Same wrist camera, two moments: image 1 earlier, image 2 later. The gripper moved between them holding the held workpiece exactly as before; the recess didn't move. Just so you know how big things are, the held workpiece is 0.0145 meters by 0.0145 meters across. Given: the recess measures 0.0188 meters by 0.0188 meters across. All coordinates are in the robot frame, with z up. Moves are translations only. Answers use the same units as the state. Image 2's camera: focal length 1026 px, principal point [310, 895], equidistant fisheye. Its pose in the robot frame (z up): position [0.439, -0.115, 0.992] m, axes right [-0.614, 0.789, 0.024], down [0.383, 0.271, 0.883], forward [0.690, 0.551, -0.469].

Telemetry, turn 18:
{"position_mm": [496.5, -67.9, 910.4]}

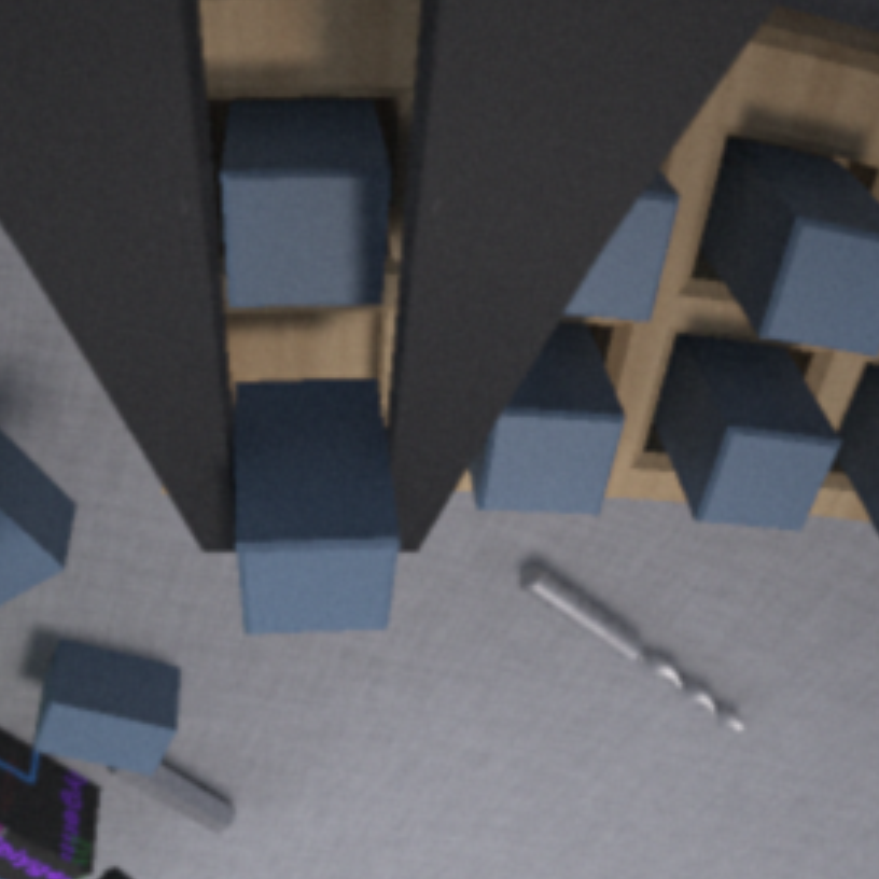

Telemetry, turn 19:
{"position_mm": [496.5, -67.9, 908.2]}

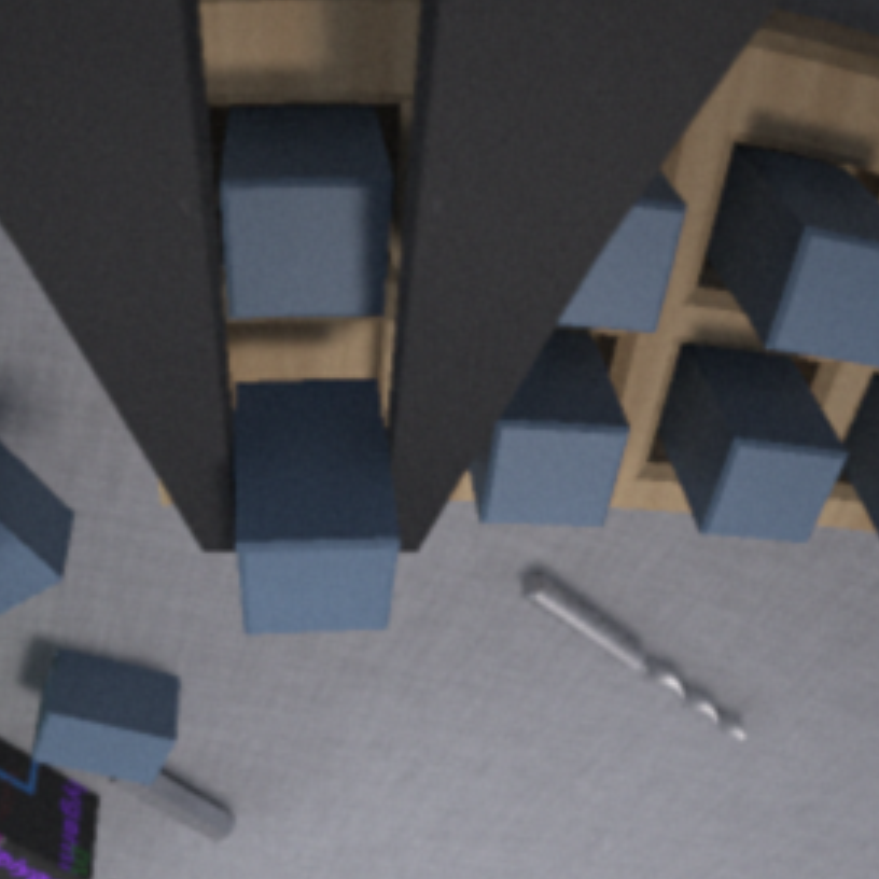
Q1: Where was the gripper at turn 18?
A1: [496.5, -67.9, 910.4]
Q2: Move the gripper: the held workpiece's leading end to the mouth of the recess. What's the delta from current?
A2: [2.4, 1.9, -9.7]
